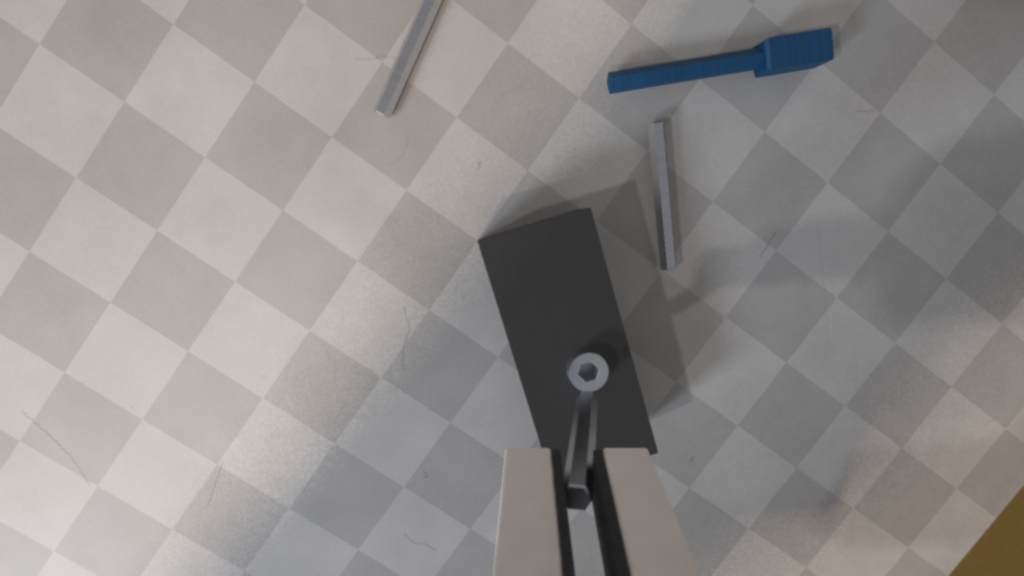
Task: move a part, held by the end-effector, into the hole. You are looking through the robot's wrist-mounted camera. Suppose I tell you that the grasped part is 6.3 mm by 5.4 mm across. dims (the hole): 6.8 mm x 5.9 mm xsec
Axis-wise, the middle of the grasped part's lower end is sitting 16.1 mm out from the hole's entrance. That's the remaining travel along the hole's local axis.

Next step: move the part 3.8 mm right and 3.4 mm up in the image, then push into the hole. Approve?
No. Tilt the part's back end 14 deg right, pivoting on its leading end. Roll it 17 deg counterclockwise, as seen from its back end. Then make that move, and push it straight in.
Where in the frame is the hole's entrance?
[588, 372]
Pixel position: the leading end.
[587, 399]
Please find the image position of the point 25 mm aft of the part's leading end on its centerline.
[583, 436]
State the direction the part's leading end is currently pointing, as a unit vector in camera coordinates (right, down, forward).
[0.18, -0.16, 0.97]
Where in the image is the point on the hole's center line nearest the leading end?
[599, 388]
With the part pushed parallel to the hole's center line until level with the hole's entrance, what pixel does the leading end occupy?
[577, 382]
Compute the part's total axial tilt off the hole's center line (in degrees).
14
